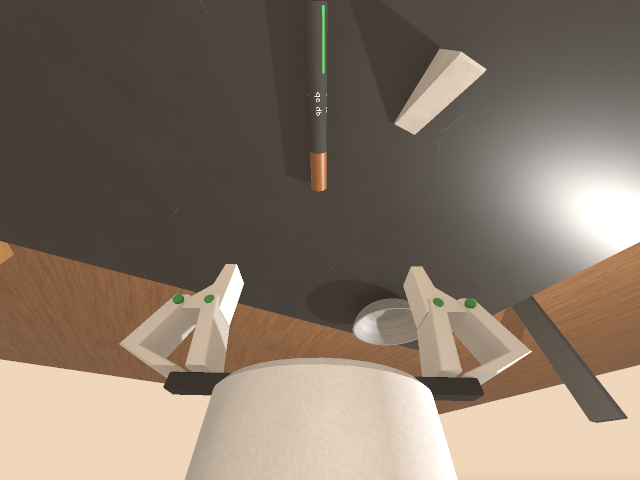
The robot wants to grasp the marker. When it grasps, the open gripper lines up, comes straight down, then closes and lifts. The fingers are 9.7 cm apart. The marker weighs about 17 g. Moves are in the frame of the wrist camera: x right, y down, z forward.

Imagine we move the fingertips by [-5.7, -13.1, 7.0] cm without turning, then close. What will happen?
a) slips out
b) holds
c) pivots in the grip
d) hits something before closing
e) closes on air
d

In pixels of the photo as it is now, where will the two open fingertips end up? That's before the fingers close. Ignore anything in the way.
[203, 116] and [312, 116]

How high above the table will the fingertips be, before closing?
0.8 cm

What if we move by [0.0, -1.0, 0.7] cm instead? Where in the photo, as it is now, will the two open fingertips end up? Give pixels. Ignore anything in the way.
[244, 257] and [402, 259]

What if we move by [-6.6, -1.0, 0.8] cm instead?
[139, 257] and [294, 258]

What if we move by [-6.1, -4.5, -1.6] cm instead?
[111, 192] and [298, 194]
